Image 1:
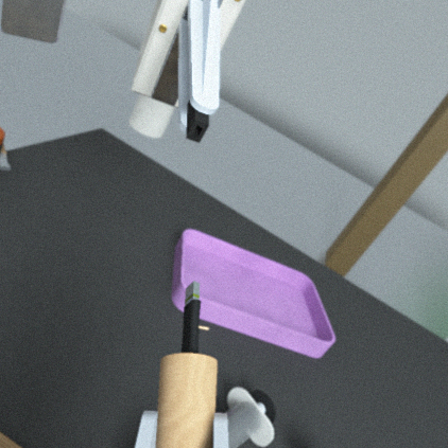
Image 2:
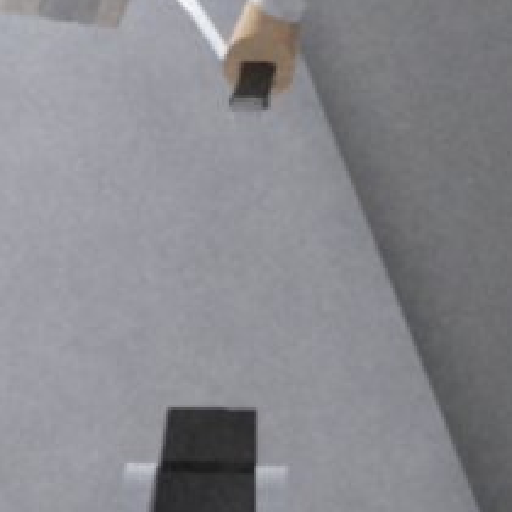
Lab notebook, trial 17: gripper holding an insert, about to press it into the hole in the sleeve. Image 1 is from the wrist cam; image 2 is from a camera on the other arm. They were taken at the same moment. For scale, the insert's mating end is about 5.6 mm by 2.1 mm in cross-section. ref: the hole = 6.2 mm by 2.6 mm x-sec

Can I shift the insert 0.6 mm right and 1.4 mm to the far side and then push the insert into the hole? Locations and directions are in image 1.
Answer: No. That move goes the wrong way. Tilt the insert's back end 5 deg to the near side, pivoting on its tip. Shift the insert 0.6 mm right and 1.4 mm to the near side. Then slide it straight in.
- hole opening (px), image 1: [197, 131]
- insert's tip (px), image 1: [193, 285]
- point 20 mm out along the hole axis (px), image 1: [196, 166]
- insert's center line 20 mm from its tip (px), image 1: [189, 359]
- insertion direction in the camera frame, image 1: [-0.01, -0.74, 0.67]
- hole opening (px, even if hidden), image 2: [212, 428]
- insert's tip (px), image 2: [245, 118]
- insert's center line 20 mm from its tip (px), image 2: [257, 68]
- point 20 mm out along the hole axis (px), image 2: [222, 301]
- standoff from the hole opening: 67.3 mm
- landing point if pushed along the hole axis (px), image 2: [227, 429]
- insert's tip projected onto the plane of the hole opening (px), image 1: [195, 134]
